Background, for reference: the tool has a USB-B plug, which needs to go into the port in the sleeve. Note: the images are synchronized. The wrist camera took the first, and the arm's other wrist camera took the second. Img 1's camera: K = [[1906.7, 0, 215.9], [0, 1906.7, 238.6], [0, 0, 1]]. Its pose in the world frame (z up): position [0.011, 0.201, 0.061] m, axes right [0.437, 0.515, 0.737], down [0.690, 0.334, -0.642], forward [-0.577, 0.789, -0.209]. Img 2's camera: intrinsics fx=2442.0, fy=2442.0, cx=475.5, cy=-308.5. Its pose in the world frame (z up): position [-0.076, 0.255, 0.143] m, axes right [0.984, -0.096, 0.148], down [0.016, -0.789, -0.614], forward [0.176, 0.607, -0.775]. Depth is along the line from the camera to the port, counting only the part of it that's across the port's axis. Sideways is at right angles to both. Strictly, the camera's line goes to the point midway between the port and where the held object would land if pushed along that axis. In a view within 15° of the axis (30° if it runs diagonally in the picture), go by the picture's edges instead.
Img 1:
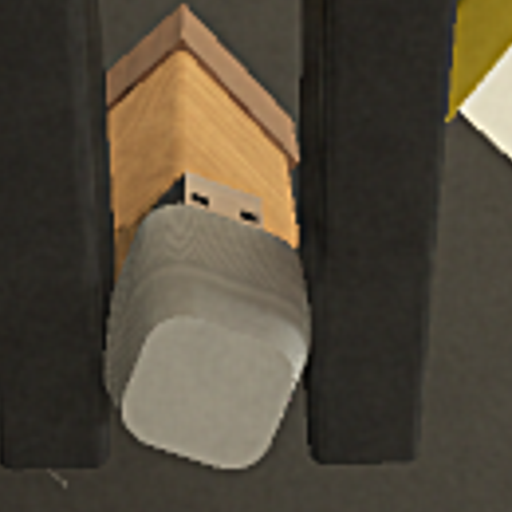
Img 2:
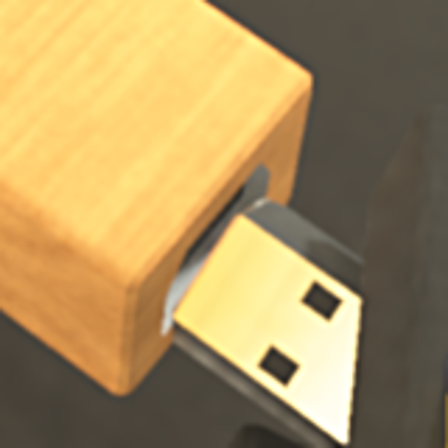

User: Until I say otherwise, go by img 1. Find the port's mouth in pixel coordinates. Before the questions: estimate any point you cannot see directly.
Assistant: (175, 311)
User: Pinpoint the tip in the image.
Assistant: (205, 229)
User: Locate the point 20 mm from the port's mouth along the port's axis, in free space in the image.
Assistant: (172, 424)
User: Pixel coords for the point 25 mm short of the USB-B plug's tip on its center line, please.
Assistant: (207, 365)
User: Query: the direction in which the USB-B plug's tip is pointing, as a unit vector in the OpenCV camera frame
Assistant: [-0.01, -0.32, 0.95]
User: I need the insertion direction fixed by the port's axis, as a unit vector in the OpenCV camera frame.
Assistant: [-0.01, -0.32, 0.95]
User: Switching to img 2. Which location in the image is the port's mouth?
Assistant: (219, 240)
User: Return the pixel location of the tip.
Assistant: (219, 267)
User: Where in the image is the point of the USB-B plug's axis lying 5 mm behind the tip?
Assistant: (302, 326)
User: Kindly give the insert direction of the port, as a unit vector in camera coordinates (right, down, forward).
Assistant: [-0.82, -0.51, 0.25]
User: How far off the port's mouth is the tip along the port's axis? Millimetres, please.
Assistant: 2.4 mm
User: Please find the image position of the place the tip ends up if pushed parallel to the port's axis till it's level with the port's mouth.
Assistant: (180, 239)
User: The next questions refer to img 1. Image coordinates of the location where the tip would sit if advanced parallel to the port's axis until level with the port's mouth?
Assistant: (205, 219)
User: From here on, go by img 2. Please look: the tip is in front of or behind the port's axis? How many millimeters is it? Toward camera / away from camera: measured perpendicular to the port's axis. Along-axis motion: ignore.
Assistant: In front, 7.3 mm
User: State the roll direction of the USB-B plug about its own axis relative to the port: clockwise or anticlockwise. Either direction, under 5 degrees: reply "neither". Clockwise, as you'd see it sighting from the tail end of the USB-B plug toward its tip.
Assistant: Anticlockwise
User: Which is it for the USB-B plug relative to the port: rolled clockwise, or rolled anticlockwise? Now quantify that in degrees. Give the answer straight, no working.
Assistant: Anticlockwise, 27 degrees
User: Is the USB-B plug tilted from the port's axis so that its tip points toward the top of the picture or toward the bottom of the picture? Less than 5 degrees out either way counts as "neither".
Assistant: neither
